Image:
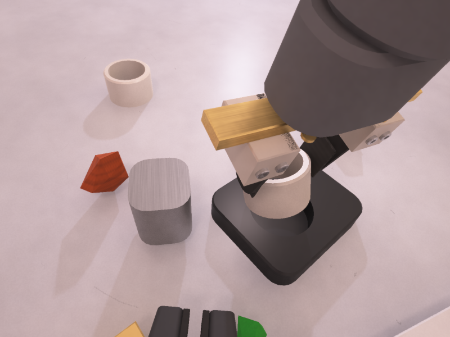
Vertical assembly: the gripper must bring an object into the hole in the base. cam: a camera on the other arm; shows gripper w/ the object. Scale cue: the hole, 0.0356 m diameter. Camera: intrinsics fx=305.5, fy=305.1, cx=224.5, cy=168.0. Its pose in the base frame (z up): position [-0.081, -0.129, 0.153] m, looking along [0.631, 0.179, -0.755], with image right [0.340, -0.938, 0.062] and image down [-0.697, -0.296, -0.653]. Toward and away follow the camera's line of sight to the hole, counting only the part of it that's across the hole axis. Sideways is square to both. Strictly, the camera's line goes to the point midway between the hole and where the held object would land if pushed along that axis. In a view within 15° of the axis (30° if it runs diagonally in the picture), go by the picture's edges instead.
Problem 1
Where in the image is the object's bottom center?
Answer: [276, 194]
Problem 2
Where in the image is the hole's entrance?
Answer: [281, 207]
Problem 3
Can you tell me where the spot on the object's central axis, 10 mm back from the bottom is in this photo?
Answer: [275, 180]
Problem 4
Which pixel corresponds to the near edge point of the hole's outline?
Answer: [272, 233]
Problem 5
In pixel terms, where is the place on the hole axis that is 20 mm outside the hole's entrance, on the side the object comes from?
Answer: [289, 185]
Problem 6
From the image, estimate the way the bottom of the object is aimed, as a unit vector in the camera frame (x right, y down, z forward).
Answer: [0.15, 0.79, 0.60]
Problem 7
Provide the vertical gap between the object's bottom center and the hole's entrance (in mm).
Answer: 9 mm
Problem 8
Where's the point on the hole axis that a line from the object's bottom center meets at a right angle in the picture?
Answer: [285, 197]
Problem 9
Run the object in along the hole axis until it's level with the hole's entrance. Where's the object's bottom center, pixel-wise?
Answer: [273, 204]
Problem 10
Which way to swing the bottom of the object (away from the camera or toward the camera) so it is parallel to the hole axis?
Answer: away
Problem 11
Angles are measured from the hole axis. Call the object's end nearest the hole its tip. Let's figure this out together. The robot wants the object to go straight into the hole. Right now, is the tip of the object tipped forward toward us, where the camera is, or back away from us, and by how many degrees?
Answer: Forward toward us, 7 degrees.
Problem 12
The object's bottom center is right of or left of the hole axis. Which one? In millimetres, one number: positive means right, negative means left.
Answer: -5
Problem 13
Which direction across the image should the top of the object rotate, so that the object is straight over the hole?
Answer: Right
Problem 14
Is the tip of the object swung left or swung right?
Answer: It's swung right.
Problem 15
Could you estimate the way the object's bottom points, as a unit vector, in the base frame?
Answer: [-0.12, -0.27, -0.96]
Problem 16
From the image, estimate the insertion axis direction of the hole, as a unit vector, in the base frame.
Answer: [0.00, 0.00, -1.00]
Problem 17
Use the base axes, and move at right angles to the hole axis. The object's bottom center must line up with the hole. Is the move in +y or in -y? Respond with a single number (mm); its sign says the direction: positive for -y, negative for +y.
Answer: 5
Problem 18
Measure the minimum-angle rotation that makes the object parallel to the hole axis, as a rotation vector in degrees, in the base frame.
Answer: [15, -7, 0]
